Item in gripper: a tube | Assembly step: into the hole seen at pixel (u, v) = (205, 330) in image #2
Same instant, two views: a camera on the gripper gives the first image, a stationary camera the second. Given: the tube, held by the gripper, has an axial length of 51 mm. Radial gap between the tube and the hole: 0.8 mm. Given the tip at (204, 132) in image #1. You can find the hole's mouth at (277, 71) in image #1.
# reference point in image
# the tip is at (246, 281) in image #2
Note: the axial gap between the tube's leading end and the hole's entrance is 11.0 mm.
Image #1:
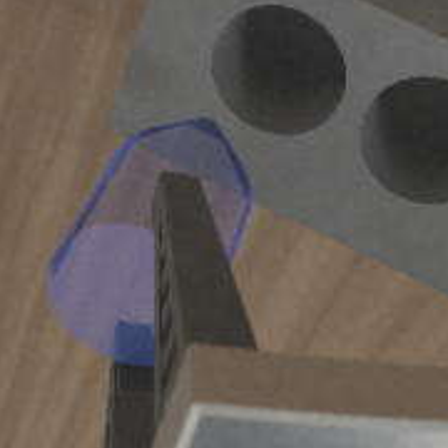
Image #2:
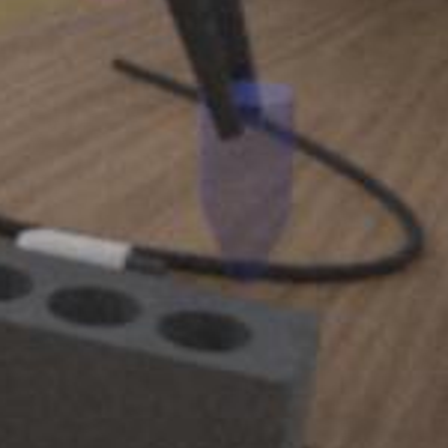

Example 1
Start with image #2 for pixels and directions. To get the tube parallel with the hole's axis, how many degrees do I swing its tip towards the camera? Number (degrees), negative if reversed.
0
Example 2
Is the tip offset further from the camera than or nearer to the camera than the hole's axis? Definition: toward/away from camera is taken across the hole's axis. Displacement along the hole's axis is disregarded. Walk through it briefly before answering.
Image #2: tip at (246, 281), hole at (205, 330)
Image #1: tip at (204, 132), hole at (277, 71)
Let g be the gap along the axis, d the offset away from image #2's camera, and s the offset to the right in image #2
s ≈ 8.7 mm
In image #2 it looks 14.1 mm out along the axis: 0.91 g + 0.41 d = 14.1
In image #1 it looks 16.1 mm out along the axis: 0.46 g + 0.82 d + 0.35 s = 16.1
Solving: g = 11.1 mm, d = 9.7 mm
=> Further
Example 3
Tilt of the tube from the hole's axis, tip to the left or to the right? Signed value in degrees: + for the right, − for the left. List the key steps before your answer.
Tip at (246, 281)
50 mm back along its center line: (247, 97)
If it were straight, that would be at (273, 99)
The difference has a component of 26.1 px to the left
At about 3.95 px/mm, that's 26.1 / 3.95 = 6.6 mm
Its back end leans asin(6.6 / 50) = 8° that way, so its tip points to the right
=> 8
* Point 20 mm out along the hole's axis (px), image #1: (245, 117)
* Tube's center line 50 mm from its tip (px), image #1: (132, 292)
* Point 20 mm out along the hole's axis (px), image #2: (215, 258)
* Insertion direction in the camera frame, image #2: [-0.16, 0.95, 0.26]
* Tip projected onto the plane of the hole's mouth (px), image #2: (240, 319)
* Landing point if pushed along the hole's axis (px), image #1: (224, 107)
